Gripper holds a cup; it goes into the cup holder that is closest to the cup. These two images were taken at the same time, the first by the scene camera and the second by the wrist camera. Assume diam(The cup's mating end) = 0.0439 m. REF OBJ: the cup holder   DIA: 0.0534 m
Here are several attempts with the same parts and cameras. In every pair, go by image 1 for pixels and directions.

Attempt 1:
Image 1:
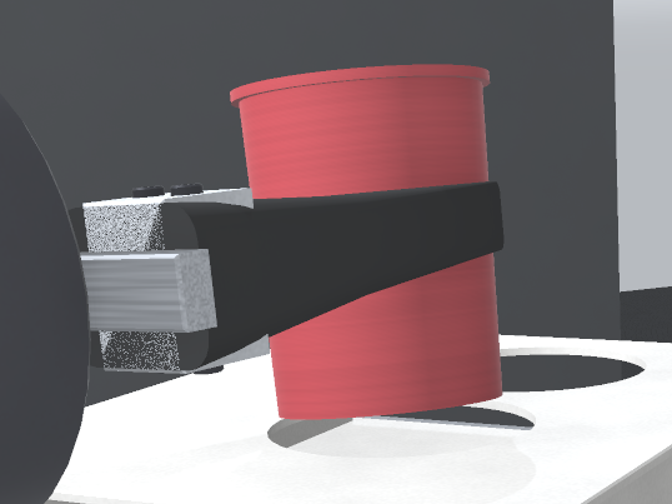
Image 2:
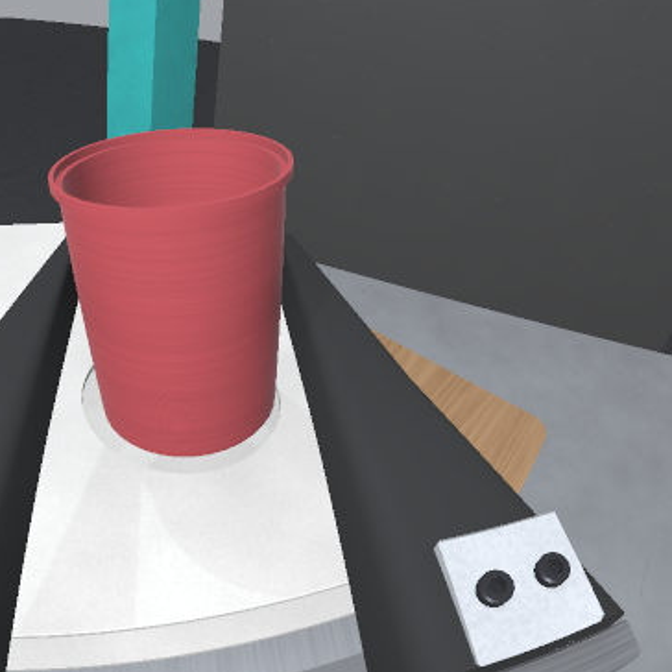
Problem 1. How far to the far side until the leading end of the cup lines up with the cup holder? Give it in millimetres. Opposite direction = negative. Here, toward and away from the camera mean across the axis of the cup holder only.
4.5
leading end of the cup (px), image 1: (391, 405)

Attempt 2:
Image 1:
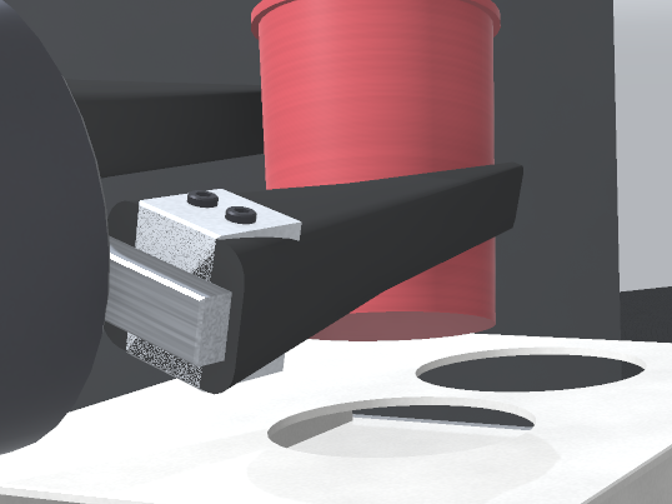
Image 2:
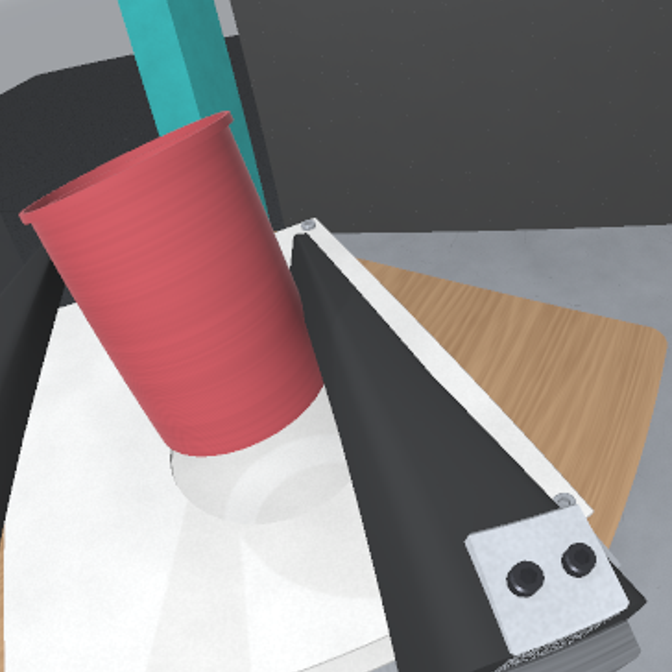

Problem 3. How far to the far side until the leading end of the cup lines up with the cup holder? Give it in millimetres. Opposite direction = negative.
-1.6
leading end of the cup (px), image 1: (384, 327)
